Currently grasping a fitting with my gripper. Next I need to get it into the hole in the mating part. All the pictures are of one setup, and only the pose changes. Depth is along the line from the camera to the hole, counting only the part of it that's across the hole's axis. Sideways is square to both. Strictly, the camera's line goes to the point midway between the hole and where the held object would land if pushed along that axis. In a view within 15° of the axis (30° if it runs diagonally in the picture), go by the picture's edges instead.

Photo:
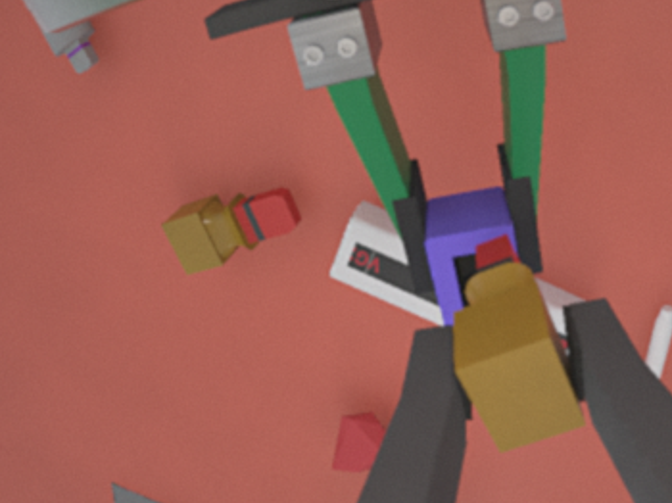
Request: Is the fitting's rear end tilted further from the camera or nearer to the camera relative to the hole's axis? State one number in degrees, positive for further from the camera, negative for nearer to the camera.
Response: +2
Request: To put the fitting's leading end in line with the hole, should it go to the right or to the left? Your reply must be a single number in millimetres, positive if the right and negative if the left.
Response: -7
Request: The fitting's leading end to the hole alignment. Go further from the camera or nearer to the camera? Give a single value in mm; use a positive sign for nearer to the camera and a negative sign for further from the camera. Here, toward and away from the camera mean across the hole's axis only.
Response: -7
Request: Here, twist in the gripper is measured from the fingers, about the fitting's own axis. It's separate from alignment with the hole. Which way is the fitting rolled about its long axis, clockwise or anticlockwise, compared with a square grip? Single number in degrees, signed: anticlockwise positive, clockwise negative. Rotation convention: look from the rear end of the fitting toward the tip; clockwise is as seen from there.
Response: +13
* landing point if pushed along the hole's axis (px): (501, 256)
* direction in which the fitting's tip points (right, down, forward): [0.01, -0.54, 0.84]

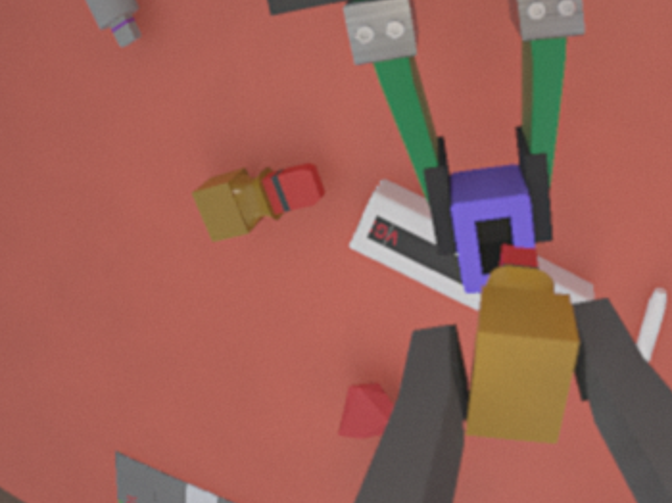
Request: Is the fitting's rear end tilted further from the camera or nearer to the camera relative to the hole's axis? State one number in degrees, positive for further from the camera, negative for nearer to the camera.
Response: -3
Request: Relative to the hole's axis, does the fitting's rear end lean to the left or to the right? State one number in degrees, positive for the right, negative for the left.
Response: -4
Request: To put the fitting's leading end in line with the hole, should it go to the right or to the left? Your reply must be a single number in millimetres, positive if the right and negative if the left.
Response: -4
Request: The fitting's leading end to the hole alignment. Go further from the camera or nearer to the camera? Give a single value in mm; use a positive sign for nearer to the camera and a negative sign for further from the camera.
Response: -5
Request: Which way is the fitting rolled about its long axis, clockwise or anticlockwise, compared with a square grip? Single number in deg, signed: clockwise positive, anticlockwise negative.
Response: +16
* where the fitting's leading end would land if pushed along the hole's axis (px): (507, 229)
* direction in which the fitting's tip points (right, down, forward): [0.09, -0.45, 0.89]

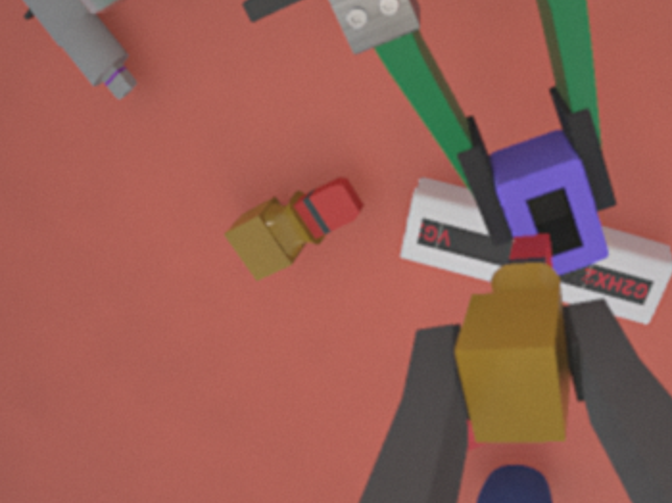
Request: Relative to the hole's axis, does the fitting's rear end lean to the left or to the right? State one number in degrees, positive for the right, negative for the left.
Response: -12
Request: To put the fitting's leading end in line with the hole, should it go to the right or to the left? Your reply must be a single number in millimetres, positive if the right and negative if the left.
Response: +7
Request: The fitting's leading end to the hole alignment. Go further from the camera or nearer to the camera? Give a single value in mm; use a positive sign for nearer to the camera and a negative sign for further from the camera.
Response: +4
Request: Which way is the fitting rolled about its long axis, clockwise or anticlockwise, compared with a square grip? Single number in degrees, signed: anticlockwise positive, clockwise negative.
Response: 0
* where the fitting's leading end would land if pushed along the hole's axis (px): (533, 246)
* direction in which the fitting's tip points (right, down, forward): [0.21, -0.54, 0.81]

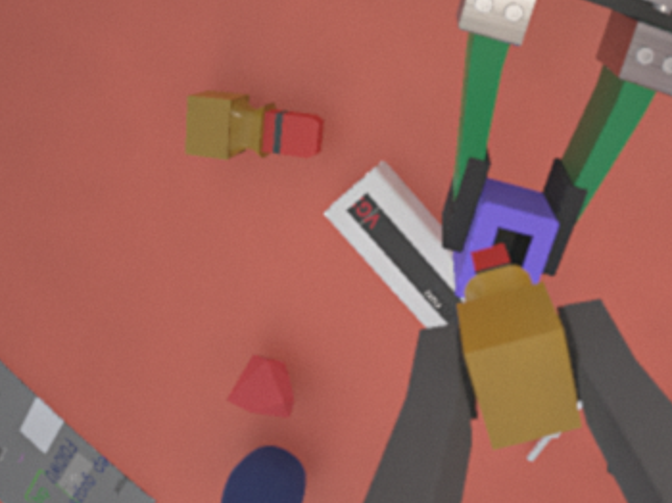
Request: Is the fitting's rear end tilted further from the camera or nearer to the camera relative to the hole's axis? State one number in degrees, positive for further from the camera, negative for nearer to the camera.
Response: +2
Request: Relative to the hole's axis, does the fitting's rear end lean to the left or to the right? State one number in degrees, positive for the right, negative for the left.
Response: +1
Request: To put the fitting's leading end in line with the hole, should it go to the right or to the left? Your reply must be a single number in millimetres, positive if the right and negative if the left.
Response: +4
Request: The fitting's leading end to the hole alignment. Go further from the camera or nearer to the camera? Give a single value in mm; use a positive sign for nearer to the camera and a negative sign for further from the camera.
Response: -6
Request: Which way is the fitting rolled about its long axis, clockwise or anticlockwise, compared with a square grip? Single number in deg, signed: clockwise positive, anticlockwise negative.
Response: -4
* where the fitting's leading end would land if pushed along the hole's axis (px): (486, 243)
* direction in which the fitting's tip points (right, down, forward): [-0.04, -0.46, 0.89]

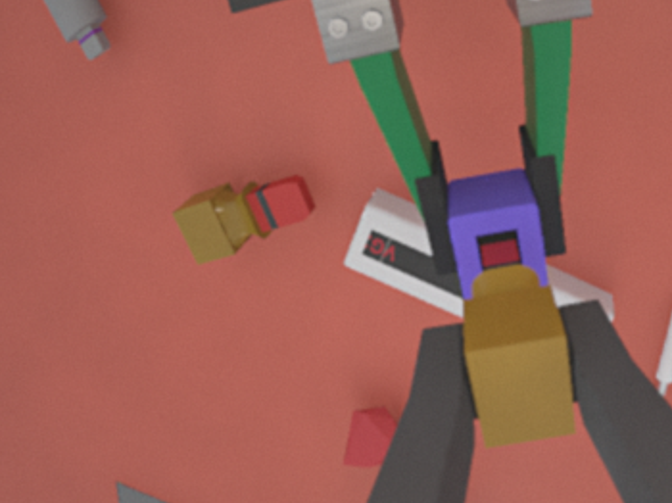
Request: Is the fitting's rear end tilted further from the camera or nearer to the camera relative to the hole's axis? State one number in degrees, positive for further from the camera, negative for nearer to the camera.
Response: 0
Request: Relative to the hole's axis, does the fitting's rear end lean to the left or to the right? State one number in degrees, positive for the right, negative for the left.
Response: 0
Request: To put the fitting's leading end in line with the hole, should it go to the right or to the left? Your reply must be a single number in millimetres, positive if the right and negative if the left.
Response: 0
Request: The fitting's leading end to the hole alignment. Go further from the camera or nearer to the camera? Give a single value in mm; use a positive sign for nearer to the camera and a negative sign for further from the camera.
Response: 0
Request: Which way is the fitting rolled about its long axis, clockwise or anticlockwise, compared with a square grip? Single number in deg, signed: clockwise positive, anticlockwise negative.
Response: 0
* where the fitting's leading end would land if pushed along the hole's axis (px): (501, 263)
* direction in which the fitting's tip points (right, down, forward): [0.01, -0.49, 0.87]

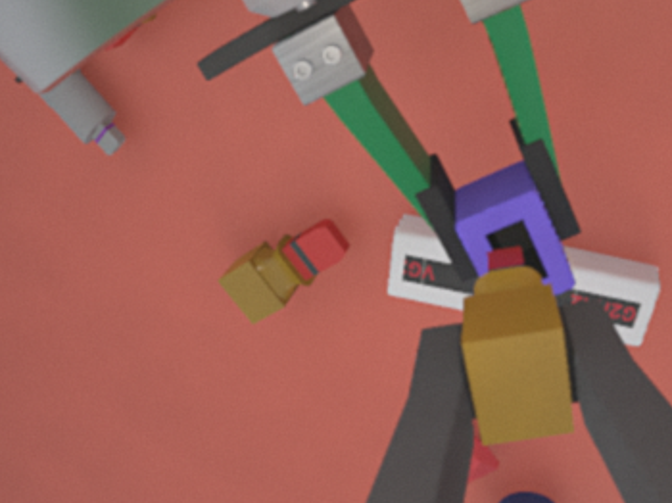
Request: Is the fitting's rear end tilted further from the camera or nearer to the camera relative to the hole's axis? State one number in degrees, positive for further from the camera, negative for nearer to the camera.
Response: -2
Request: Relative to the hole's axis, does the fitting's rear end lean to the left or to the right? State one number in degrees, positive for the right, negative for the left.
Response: -1
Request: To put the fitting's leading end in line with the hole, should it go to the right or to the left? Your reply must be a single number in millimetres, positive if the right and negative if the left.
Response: +3
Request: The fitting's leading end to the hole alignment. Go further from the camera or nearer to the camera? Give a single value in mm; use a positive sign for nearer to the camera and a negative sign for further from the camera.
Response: +3
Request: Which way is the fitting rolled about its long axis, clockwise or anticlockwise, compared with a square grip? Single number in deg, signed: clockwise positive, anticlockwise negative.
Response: 0
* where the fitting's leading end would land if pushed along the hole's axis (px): (507, 268)
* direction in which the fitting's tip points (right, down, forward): [0.05, -0.44, 0.90]

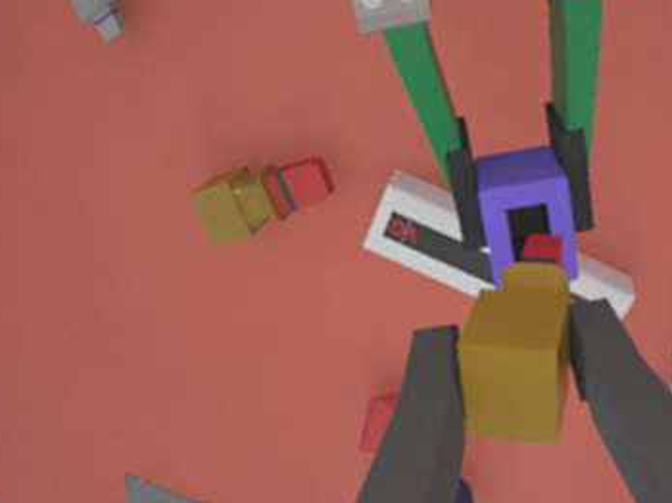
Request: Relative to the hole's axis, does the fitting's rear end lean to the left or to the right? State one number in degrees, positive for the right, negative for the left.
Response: -16
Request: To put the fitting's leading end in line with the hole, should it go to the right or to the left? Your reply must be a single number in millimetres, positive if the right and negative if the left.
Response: -3
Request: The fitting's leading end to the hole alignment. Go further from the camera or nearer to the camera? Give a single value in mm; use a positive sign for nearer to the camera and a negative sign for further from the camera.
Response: +4
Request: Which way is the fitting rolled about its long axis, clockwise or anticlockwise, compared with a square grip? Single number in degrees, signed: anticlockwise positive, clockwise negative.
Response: -5
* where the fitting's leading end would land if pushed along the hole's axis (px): (546, 249)
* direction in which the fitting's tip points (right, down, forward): [0.28, -0.54, 0.80]

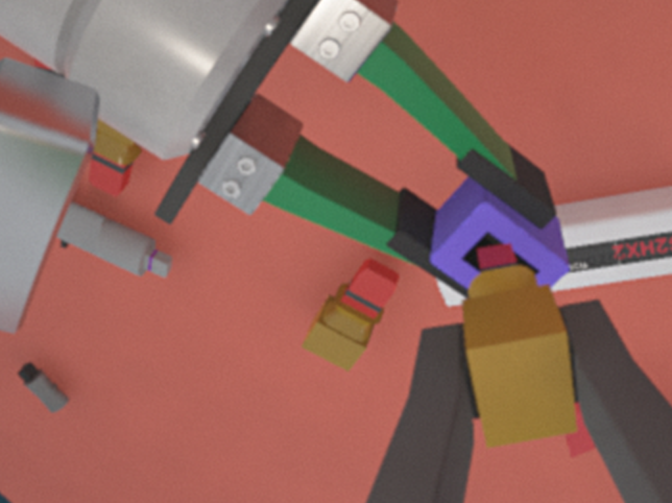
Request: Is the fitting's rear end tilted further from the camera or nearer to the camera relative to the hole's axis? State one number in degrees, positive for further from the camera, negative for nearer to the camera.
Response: -5
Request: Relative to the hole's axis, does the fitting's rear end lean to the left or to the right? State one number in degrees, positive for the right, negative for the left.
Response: +5
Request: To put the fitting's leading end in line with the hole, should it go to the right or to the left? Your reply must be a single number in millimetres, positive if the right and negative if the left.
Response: +1
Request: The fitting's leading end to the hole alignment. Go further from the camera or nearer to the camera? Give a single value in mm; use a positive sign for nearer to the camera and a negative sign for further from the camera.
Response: +1
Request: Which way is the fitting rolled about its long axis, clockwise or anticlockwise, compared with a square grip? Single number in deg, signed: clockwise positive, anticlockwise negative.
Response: 0
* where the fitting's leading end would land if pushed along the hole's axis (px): (497, 266)
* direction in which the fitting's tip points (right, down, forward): [-0.01, -0.47, 0.88]
